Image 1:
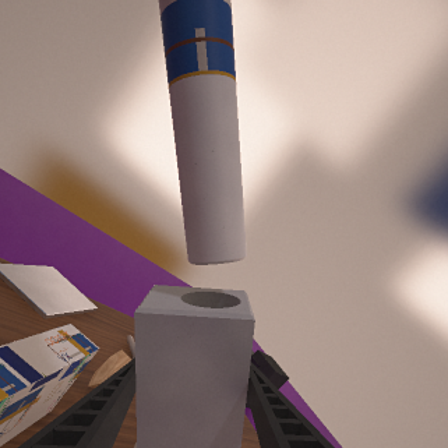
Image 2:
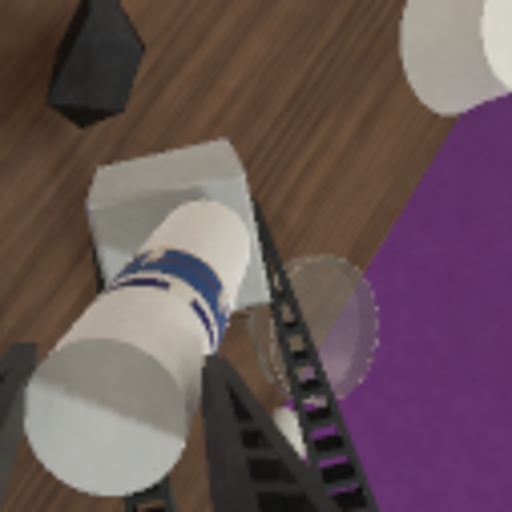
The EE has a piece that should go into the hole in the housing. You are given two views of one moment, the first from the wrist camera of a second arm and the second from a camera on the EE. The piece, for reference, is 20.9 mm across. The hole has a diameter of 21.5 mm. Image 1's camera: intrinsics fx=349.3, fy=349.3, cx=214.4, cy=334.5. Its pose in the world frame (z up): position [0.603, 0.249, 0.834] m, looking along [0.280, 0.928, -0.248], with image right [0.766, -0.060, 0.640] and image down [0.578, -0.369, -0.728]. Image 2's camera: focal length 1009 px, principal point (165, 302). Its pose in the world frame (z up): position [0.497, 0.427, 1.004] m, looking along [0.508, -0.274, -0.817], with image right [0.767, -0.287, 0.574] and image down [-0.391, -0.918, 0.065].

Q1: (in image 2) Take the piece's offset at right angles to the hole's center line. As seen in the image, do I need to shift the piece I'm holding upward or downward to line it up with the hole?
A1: downward
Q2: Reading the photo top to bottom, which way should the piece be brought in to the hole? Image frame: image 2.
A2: Toward the bottom
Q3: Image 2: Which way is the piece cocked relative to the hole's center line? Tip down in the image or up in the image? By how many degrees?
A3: down, 1.4 degrees
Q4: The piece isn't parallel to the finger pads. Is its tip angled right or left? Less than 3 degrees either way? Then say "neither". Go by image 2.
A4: right
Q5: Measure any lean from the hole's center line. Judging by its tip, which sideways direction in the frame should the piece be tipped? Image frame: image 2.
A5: Left
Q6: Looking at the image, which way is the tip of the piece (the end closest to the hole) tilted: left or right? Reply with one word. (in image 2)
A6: right
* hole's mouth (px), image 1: (211, 299)
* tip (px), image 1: (217, 261)
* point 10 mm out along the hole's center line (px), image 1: (212, 271)
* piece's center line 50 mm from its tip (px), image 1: (203, 99)
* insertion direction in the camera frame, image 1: [-0.06, 0.93, 0.37]
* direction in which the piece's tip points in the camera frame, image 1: [0.09, 0.95, 0.31]
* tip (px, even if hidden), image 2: (204, 245)
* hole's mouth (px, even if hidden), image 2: (199, 253)
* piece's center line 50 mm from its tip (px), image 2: (171, 303)
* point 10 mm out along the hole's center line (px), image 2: (201, 263)
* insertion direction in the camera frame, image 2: [-0.01, -0.28, 0.96]
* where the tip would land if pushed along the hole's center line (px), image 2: (201, 233)
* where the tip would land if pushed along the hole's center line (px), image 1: (215, 296)
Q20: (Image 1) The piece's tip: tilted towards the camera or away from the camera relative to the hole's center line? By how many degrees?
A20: towards, 3.5 degrees
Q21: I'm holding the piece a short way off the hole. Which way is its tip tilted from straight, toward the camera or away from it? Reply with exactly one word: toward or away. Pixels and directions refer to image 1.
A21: toward
